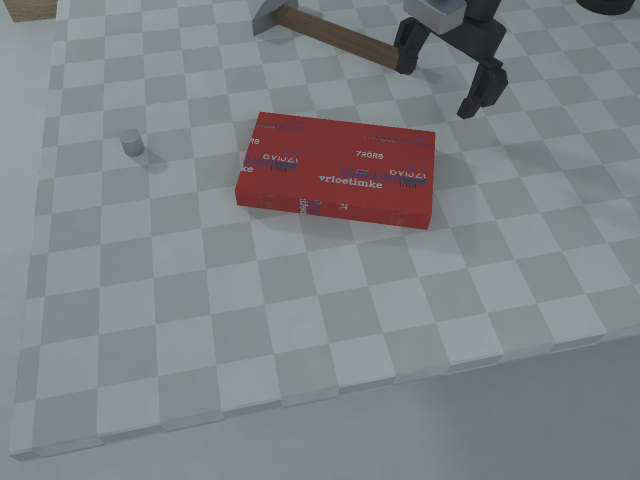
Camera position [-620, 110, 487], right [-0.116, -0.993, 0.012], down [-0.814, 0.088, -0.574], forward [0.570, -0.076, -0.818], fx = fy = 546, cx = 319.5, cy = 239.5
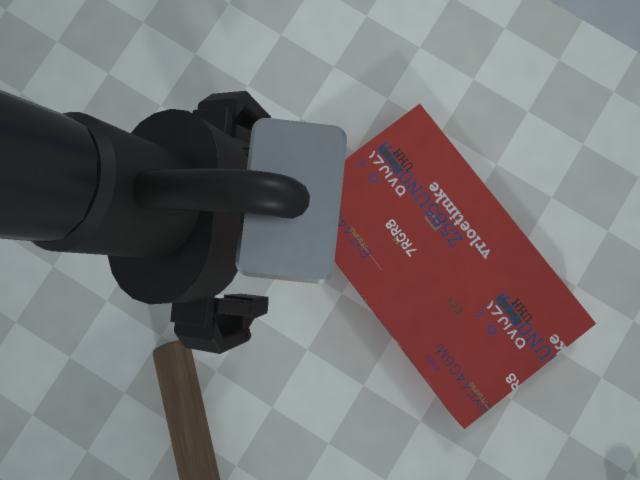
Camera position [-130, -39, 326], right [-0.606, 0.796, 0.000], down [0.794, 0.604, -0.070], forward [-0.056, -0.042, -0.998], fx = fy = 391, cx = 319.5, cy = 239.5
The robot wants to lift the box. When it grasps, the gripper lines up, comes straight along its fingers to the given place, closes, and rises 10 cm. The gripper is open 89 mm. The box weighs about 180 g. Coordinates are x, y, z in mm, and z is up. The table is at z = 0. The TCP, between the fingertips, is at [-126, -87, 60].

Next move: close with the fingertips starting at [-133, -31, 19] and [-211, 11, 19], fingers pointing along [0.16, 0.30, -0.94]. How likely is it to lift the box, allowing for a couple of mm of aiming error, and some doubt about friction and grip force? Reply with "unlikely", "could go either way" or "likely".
unlikely
